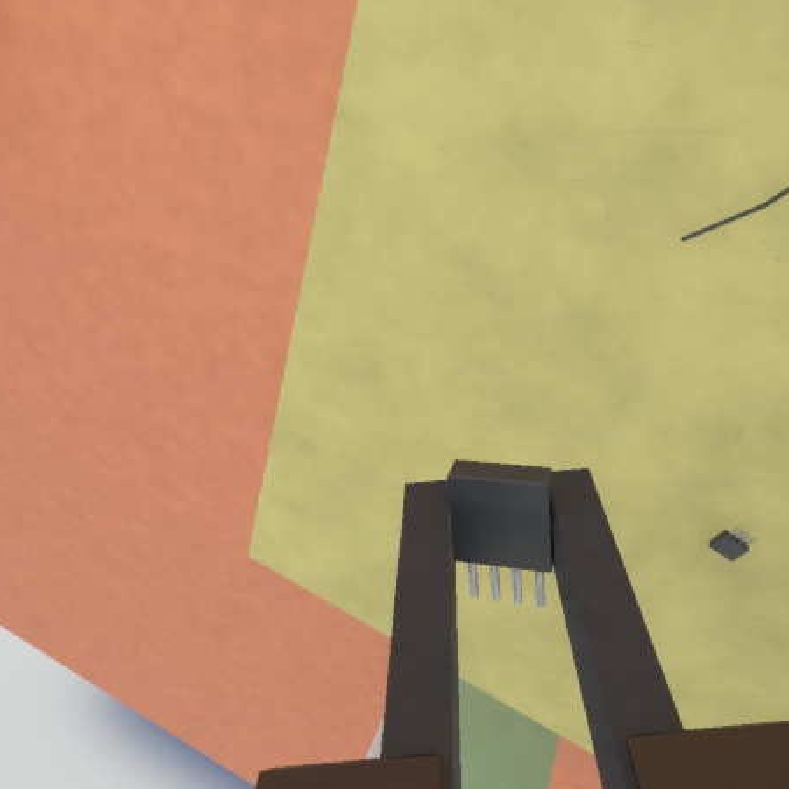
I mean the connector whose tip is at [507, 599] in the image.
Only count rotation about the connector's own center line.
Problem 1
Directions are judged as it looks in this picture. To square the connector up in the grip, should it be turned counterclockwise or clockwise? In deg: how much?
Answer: Counterclockwise, 16.2 deg
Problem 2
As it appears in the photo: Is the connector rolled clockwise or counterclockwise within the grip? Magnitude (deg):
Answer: Clockwise, 16.2 deg
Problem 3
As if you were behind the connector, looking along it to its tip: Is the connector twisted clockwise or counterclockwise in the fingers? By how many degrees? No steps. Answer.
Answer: Clockwise, 16.2 deg
